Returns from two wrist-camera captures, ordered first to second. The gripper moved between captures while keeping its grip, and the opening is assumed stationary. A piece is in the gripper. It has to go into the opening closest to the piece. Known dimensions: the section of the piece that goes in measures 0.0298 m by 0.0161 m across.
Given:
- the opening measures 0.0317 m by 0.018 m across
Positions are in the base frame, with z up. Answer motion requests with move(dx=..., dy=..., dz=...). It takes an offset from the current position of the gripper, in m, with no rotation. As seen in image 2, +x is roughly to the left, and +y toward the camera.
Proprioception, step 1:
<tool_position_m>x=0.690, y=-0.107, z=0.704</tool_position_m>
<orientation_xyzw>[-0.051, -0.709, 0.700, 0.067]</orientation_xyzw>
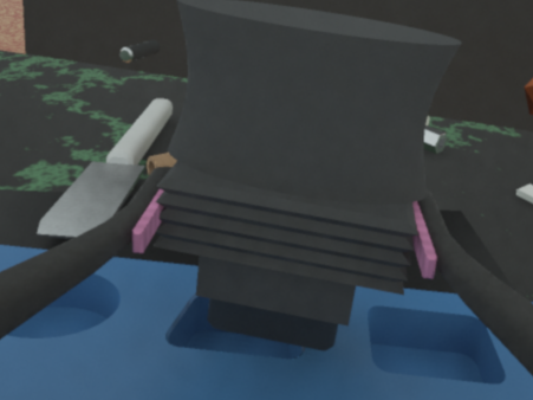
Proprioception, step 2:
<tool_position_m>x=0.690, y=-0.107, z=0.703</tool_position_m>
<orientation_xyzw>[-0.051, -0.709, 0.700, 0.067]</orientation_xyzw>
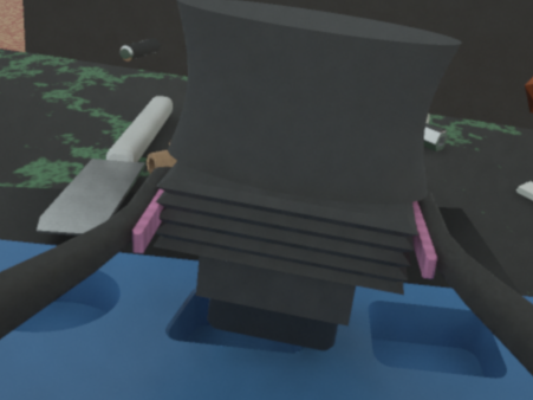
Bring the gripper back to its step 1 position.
move(dx=0.000, dy=0.000, dz=0.001)
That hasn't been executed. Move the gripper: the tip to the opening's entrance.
move(dx=0.008, dy=-0.003, dz=-0.003)
